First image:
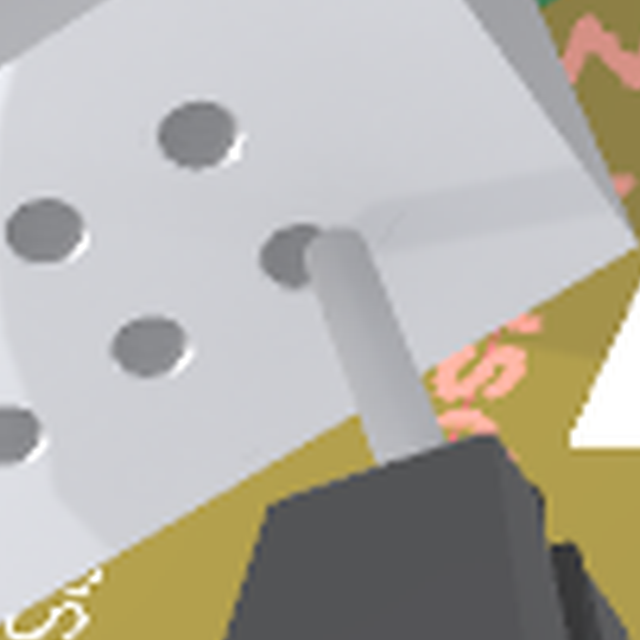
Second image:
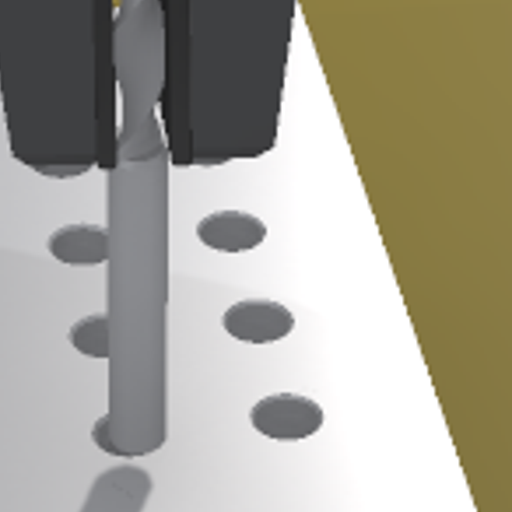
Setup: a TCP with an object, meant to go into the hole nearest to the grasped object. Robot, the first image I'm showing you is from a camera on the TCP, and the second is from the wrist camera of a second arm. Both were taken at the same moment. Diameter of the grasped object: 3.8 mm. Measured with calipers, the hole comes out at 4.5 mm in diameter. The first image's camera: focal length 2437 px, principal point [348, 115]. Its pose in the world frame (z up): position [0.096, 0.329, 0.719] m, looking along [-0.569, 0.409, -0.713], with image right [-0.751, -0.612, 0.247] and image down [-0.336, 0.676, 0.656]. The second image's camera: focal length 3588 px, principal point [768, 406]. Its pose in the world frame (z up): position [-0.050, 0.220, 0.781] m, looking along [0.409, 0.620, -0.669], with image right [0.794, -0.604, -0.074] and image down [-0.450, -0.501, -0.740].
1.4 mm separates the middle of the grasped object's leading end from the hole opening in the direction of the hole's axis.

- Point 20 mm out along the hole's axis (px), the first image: [351, 486]
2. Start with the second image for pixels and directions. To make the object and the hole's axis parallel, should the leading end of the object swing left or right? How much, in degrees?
0°
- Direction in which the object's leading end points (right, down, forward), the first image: [-0.22, -0.51, 0.83]
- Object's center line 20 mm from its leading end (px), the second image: [137, 209]
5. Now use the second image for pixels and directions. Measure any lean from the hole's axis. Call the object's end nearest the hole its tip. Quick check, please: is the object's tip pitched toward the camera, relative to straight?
No
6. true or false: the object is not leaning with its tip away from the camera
false
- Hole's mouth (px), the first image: [300, 258]
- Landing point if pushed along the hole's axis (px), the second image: [137, 454]
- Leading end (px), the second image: [137, 438]
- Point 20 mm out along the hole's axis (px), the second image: [127, 192]
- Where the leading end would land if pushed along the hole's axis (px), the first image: [331, 236]
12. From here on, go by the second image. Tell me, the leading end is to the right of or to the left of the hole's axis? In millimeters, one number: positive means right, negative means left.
0.5
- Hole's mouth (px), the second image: [129, 432]
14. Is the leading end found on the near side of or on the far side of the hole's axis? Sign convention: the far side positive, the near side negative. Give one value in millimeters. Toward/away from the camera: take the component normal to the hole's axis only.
-2.3
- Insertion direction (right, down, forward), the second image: [-0.11, 0.77, 0.63]
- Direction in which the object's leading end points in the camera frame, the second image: [-0.12, 0.72, 0.68]
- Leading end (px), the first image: [334, 251]
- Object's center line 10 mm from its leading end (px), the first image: [373, 353]
